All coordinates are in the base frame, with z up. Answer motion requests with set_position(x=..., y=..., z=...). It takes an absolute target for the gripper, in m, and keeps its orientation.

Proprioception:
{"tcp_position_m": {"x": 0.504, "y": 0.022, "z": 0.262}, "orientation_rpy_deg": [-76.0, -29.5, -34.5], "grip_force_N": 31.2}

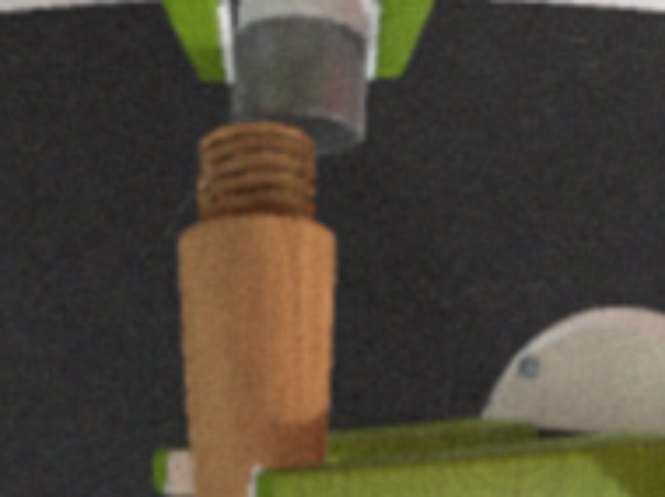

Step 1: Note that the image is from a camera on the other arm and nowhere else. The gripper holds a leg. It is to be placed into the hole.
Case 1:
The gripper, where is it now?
{"x": 0.504, "y": 0.022, "z": 0.262}
